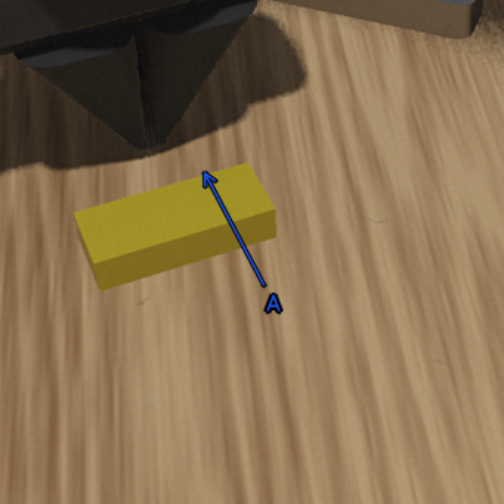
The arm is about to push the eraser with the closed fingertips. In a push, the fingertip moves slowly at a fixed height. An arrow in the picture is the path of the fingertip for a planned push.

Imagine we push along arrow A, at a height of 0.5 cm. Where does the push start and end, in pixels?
From (264, 285) to (204, 173)

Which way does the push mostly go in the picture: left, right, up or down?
up

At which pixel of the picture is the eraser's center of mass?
(176, 225)

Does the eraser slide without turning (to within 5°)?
No
